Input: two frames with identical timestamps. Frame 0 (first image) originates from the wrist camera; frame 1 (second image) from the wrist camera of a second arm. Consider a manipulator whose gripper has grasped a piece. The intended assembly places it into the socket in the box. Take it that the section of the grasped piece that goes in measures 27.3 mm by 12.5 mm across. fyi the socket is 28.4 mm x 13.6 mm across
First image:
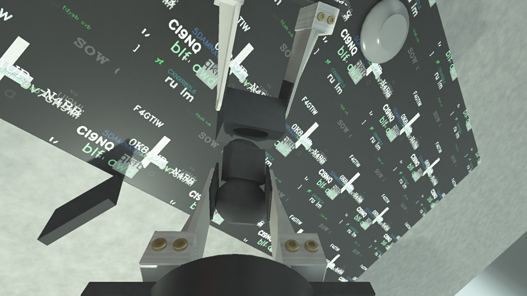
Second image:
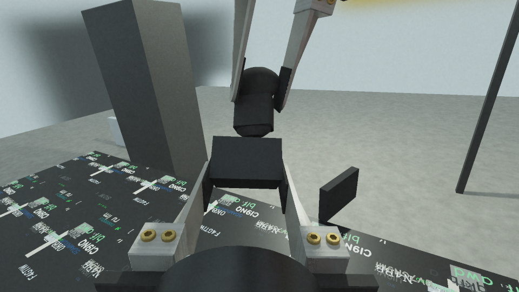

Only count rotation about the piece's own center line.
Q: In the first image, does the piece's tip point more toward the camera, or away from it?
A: Away
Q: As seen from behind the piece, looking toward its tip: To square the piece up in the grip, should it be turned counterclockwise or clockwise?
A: Counterclockwise
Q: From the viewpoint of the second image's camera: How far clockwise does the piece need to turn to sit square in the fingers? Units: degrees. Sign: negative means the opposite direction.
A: +30
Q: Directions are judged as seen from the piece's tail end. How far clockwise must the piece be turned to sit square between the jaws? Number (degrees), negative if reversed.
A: -30
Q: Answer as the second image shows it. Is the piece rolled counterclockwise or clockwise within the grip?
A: Counterclockwise
